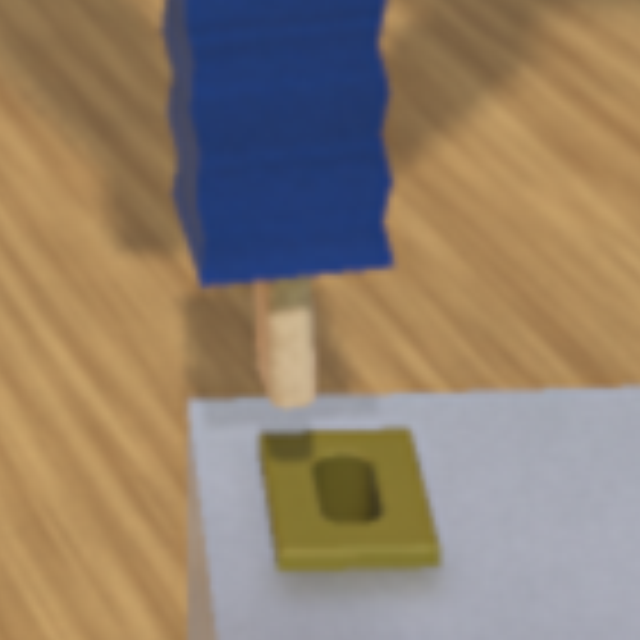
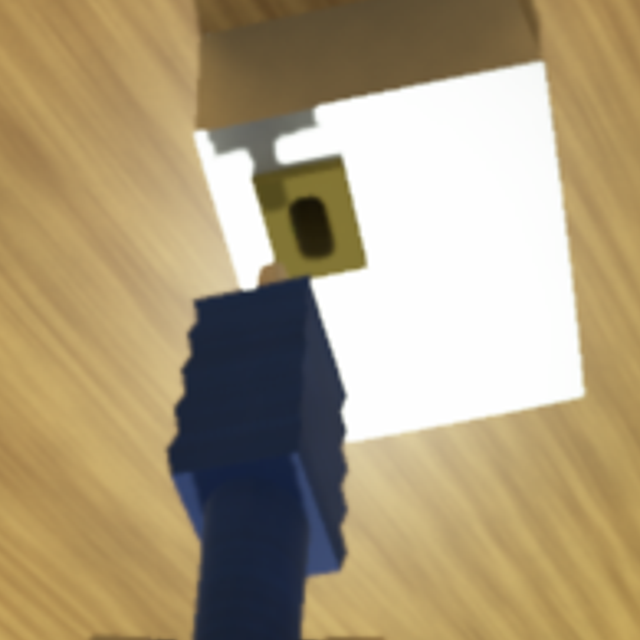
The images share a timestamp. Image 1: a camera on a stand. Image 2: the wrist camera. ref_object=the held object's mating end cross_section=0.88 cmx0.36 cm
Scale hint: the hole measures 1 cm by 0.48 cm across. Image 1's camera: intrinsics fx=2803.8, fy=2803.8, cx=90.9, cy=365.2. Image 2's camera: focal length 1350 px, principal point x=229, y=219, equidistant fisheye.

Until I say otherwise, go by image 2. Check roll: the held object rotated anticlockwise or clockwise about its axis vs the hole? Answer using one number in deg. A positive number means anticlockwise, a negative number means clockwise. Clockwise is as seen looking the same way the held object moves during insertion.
+3

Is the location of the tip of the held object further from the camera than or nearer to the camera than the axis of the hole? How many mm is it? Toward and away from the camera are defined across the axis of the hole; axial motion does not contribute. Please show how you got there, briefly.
Image 2: leading end at x=278, y=289, hole at x=311, y=228
Image 1: leading end at x=286, y=383, hole at x=347, y=486
Let g be the gap along the axis, d the offset away from image 2's camera, and s the offset to the right in image 2
s ≈ -4.8 mm
In image 2 it looks 7.2 mm out along the axis: 0.59 g + 0.81 d + 0.02 s = 7.2
In image 1 it looks 7.6 mm out along the axis: 0.84 g - 0.54 d - 0.02 s = 7.6
Solving: g = 10.0 mm, d = 1.7 mm
Final answer: 1.7 mm further

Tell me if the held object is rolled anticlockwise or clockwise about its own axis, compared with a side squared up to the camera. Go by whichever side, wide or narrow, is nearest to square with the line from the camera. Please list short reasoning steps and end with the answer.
Across its leading end, its midline runs from x=265, y=291 to x=291, y=286
Square to the camera, that would run from x=264, y=288 to x=291, y=290
So it's rolled about 20° anticlockwise
Final answer: anticlockwise

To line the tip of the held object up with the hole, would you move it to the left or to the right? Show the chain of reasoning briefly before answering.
Leading end at x=278, y=289, hole at x=311, y=228
Gap along the axis ≈ 10.1 mm
Pushed straight in, it lands at x=276, y=241
Its miss has a component of 36.6 px to the left
Scale that way ≈ 7.63 px/mm
Offset = 36.6 / 7.63 = 4.8 mm
Final answer: right

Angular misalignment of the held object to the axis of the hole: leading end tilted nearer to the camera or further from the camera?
further

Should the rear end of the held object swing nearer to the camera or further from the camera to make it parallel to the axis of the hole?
further
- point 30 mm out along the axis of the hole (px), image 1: x=360, y=139
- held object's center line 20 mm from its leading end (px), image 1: x=275, y=137
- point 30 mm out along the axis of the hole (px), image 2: x=324, y=383
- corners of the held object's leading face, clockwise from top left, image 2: x=255, y=265, x=281, y=259, x=299, y=312, x=274, y=318
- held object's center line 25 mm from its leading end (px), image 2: x=267, y=415
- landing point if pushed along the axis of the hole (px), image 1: x=284, y=494

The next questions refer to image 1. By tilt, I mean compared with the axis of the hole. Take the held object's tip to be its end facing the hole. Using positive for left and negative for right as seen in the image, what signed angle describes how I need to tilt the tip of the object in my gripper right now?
4°

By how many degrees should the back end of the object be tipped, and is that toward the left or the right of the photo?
4°, toward the right.
